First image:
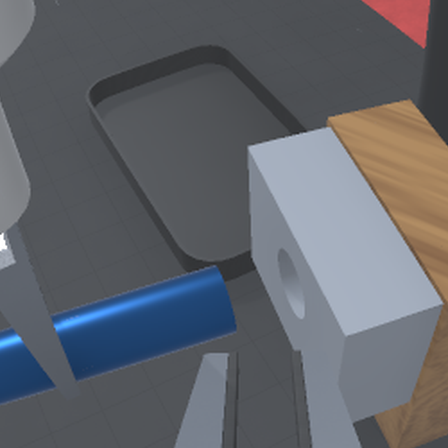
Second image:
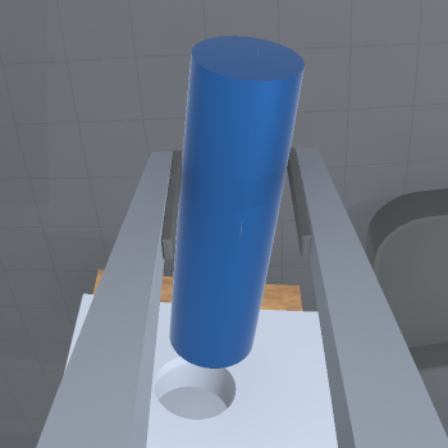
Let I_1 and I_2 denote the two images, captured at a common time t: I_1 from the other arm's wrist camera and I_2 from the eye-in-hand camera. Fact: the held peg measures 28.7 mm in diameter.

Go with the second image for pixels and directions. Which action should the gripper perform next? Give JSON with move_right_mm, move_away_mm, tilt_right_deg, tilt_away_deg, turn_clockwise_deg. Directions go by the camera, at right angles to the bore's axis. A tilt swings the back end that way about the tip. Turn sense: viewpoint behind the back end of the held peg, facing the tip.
{"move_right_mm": -3.6, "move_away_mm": -2.8, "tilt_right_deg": 0, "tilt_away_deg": -1, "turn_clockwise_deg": 0}
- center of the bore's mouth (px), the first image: (291, 283)
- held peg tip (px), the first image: (225, 299)
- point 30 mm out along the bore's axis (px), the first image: (220, 304)
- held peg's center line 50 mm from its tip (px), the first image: (106, 335)
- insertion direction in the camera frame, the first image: [0.94, -0.27, 0.20]
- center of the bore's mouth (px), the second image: (195, 386)
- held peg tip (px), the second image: (211, 336)
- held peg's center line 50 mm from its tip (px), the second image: (226, 224)
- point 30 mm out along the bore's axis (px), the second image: (201, 335)
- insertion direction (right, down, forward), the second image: [-0.11, 0.90, 0.42]
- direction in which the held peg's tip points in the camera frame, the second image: [-0.11, 0.91, 0.41]
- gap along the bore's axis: 27.1 mm
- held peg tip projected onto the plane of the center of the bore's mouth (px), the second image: (205, 381)
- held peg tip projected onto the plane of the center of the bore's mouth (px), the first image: (287, 280)
